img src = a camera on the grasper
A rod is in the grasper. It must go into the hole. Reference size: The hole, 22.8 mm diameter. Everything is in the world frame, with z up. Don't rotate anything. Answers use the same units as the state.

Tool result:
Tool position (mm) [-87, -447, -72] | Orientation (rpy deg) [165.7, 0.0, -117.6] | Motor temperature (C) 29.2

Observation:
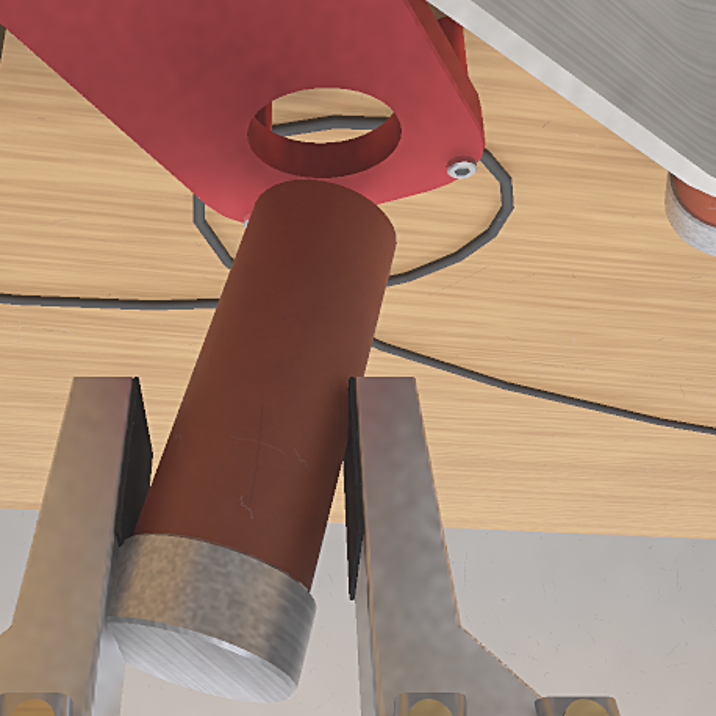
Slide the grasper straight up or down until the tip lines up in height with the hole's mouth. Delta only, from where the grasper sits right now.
[0, 0, -11]

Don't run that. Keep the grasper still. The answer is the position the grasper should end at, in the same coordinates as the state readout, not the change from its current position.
[-87, -447, -72]

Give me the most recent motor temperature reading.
29.2 C
